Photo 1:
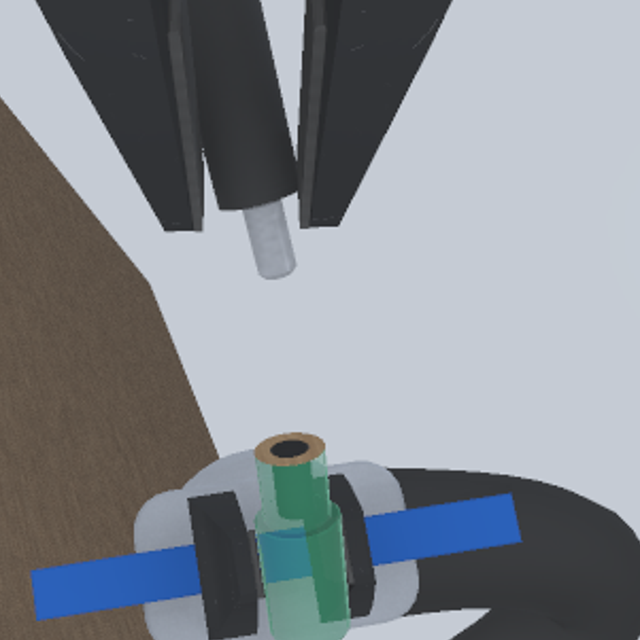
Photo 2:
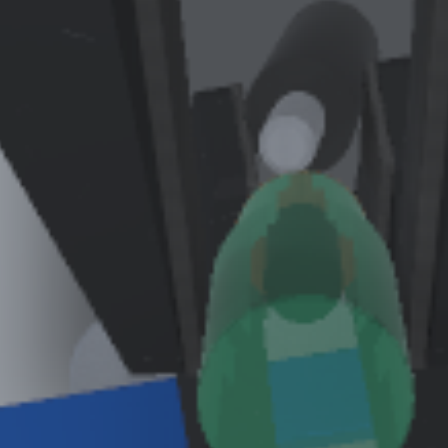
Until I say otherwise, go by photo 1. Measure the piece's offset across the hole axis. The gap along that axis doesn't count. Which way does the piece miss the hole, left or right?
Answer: right
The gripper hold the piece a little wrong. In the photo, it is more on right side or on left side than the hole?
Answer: Right side
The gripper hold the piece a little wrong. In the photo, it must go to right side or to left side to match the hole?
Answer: Left side
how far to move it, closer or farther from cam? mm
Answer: closer, 0.8 mm
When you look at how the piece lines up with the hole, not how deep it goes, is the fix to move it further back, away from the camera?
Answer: No
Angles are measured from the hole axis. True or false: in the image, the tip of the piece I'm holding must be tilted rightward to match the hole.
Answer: False
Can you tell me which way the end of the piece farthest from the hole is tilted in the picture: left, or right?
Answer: Left
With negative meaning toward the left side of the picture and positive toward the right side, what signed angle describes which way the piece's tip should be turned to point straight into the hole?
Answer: -7.2°
